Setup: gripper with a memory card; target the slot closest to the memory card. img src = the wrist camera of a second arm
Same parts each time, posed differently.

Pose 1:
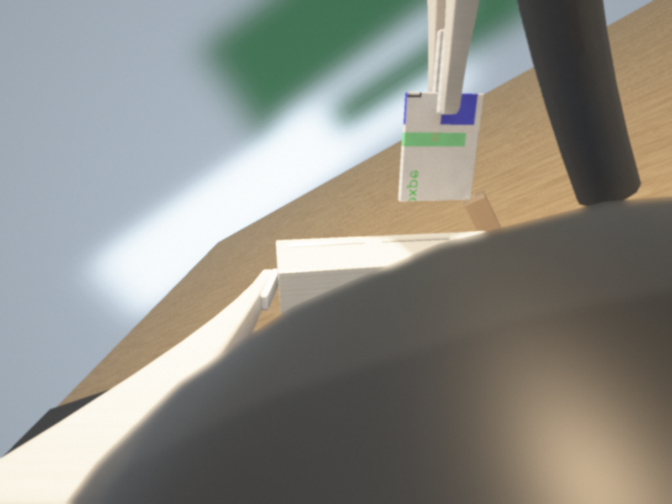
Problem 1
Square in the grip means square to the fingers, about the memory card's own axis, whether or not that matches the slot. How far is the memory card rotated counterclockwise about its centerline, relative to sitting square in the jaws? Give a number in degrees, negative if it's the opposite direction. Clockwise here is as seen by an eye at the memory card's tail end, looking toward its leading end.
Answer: 0
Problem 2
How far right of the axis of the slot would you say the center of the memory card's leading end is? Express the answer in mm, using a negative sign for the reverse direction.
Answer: 4.3
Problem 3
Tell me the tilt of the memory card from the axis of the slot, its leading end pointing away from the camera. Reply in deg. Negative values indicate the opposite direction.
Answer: 0
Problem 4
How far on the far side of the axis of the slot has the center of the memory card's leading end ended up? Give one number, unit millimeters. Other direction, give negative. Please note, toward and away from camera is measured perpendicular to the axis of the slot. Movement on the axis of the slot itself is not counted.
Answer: 2.0
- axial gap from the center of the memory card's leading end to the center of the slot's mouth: 13.2 mm

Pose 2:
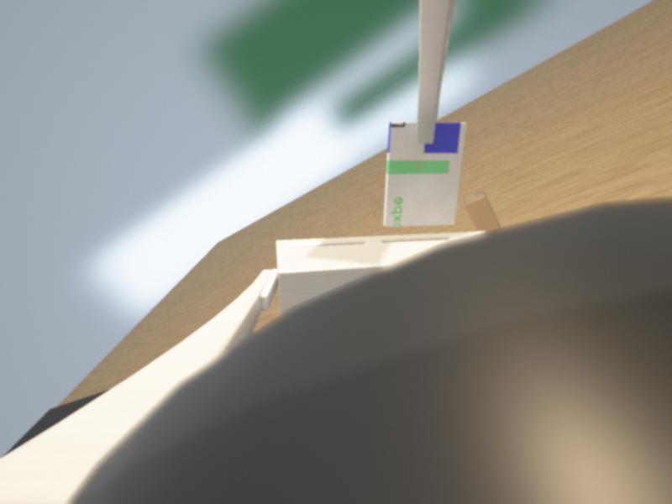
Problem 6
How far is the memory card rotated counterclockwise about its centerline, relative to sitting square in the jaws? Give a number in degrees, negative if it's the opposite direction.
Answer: 27
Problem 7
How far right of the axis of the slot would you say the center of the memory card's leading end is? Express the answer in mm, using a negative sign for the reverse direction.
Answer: 0.1
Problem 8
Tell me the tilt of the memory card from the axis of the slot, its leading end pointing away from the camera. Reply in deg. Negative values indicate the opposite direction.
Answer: 0
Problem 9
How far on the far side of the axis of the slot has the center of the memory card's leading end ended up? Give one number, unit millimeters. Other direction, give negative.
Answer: 0.0
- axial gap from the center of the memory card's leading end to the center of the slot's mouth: 4.9 mm

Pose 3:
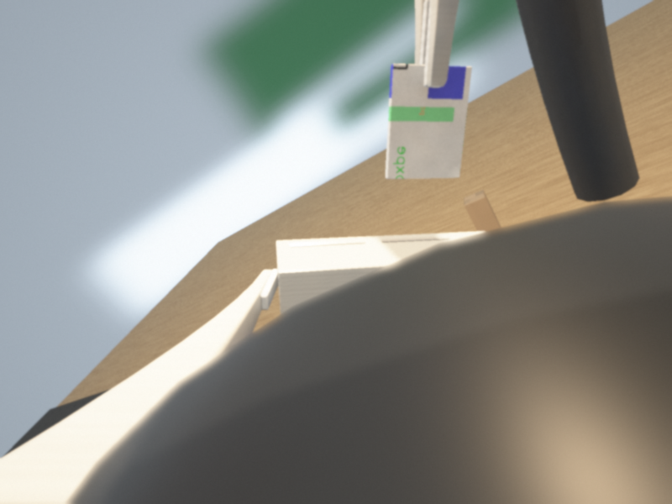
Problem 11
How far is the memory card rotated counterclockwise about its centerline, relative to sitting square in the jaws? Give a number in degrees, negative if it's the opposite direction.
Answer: 0
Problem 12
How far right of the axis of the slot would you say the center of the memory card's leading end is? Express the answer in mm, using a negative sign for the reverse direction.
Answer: 0.0
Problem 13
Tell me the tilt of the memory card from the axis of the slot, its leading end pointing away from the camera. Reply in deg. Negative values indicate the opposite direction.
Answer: 0
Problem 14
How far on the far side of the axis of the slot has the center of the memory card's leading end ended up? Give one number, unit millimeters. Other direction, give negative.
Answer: 0.0
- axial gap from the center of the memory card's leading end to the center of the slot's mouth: 20.3 mm

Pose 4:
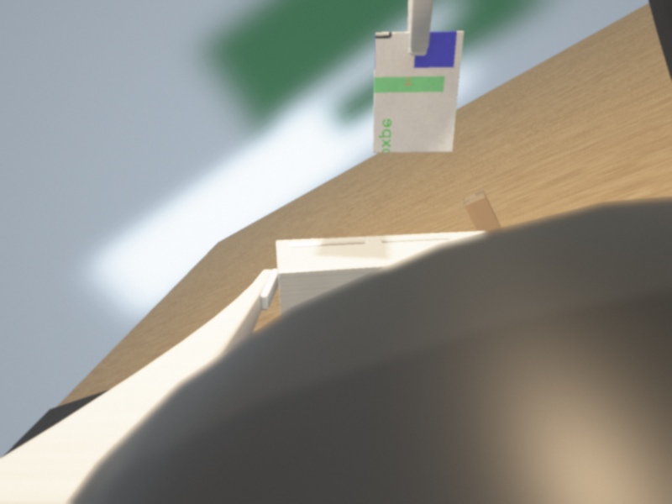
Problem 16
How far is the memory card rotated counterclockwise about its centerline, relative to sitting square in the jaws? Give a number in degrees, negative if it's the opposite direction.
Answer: 4
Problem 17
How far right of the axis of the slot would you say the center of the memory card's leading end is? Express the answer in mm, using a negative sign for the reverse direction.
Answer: -3.9
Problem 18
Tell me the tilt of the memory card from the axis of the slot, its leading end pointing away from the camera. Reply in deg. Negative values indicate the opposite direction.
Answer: 1
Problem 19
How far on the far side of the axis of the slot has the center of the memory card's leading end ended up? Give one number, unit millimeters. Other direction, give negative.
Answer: -1.8
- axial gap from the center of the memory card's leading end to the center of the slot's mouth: 28.3 mm

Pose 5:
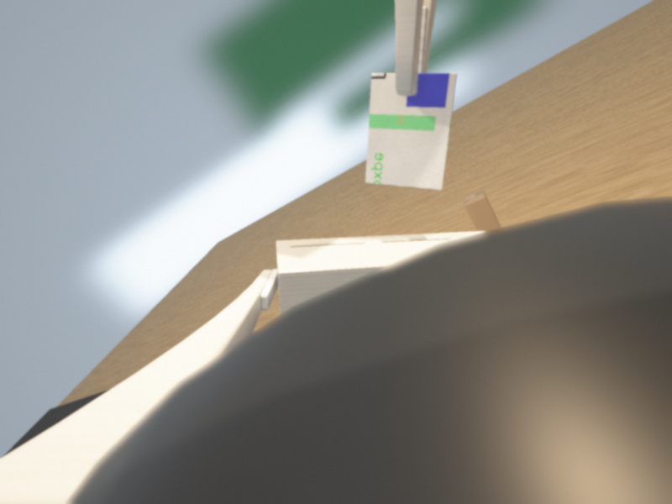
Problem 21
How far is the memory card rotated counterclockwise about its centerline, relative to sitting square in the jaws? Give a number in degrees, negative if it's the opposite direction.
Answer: 8
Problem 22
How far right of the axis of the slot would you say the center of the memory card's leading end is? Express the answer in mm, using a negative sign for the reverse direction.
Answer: -6.0
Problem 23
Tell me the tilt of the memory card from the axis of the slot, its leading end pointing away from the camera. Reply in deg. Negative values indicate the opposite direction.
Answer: 1
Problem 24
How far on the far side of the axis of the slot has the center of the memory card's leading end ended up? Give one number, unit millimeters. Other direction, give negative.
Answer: -2.5
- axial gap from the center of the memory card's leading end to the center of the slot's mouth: 18.0 mm

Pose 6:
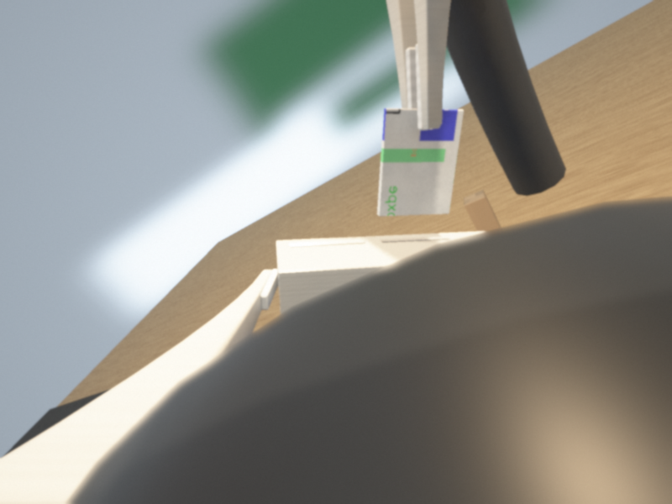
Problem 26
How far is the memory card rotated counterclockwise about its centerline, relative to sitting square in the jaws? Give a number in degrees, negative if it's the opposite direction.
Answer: -10
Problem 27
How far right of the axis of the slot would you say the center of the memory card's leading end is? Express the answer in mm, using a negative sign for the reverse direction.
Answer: -2.0
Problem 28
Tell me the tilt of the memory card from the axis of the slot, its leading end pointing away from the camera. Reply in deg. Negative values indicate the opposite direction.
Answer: 3
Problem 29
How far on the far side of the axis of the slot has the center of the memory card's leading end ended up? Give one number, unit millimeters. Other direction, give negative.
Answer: -0.7
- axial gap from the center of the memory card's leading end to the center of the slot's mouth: 8.6 mm
